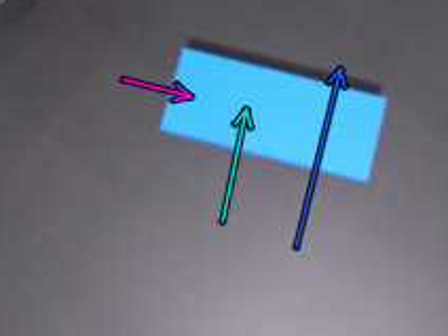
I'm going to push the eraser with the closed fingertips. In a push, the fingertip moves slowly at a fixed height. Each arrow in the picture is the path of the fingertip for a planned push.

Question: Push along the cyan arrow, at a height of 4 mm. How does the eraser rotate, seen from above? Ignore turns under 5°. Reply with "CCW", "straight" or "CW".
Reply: CW
